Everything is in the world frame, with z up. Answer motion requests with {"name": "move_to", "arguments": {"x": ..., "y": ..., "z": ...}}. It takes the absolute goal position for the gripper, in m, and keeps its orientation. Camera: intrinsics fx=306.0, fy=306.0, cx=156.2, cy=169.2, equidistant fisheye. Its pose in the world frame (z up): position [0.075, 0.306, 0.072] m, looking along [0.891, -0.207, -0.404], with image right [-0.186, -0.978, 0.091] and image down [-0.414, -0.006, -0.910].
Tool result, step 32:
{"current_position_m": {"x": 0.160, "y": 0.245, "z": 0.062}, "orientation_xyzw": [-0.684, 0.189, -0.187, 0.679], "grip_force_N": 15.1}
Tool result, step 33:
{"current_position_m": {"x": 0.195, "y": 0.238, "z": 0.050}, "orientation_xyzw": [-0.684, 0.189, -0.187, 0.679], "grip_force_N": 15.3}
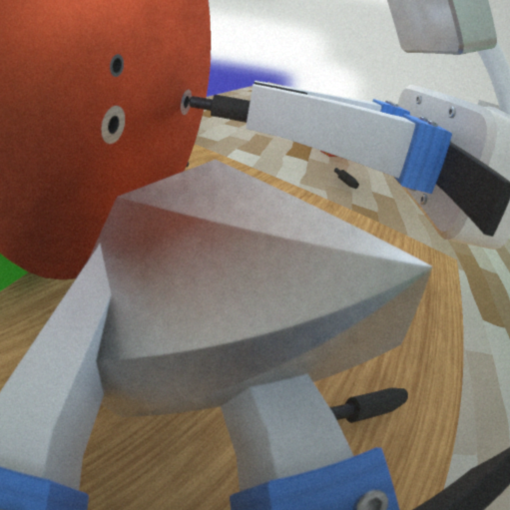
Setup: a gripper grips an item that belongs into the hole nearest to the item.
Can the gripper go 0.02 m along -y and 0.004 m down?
{"name": "move_to", "arguments": {"x": 0.195, "y": 0.218, "z": 0.046}}
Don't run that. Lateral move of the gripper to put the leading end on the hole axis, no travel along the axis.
{"name": "move_to", "arguments": {"x": 0.193, "y": 0.240, "z": 0.050}}
